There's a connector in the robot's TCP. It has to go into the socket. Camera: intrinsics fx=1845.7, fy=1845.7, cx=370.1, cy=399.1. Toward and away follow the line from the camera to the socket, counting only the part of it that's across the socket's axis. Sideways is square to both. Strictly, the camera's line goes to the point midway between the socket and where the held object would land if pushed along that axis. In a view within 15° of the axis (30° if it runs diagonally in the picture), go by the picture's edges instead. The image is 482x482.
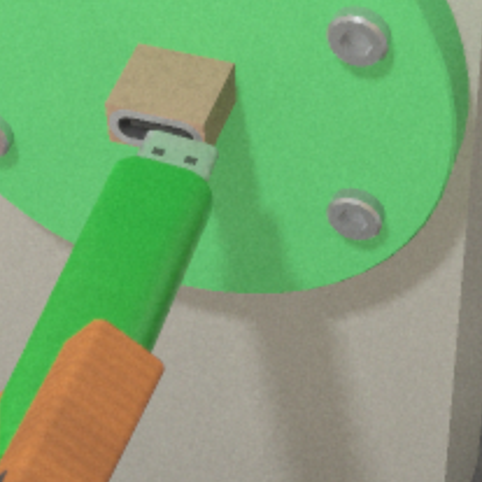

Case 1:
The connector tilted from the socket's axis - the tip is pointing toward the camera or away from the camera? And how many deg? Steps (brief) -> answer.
If it were straight, the connector would be seen about 48° from end-on
It's seen about 46° from end-on
Its back end leans 48 - 46 = 2° toward the camera, so its tip points away from the camera
Final answer: 2° away
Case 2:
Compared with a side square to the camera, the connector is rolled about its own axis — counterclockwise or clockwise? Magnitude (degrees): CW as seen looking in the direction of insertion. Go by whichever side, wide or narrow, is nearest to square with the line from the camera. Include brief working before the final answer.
Across its tip, its midline runs from (147, 134) to (219, 153)
Square to the camera, that would run from (148, 127) to (217, 160)
So it's rolled about 15° counterclockwise
Final answer: 15° counterclockwise
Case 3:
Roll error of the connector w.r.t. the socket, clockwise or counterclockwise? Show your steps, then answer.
Across its tip, its midline runs from (147, 134) to (219, 153)
Matched to the socket, that would run from (147, 137) to (219, 150)
So it's rolled about 6° clockwise
Final answer: Clockwise
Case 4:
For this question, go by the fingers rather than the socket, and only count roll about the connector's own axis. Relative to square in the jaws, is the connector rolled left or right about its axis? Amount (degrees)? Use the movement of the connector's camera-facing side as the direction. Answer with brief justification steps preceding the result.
Across its tip, its midline runs from (147, 134) to (219, 153)
Square in the fingers, that would run from (153, 121) to (212, 166)
So it's rolled about 31° left
Final answer: 31° left
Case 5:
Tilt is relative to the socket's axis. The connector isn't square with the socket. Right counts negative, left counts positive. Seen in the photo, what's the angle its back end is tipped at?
-2°
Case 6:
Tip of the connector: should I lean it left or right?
Right.
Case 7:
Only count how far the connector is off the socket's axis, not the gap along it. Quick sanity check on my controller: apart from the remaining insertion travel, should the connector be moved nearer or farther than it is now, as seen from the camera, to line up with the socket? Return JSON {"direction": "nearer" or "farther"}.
{"direction": "farther"}
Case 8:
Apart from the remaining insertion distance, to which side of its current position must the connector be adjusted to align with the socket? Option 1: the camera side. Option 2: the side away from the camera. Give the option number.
2
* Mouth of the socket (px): (155, 132)
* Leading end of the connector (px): (183, 143)
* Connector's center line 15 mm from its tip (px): (139, 239)
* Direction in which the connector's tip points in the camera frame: [0.24, -0.75, 0.62]
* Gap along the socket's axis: 0.9 mm
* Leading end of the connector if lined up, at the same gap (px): (153, 138)
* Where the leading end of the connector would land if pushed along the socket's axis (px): (186, 138)
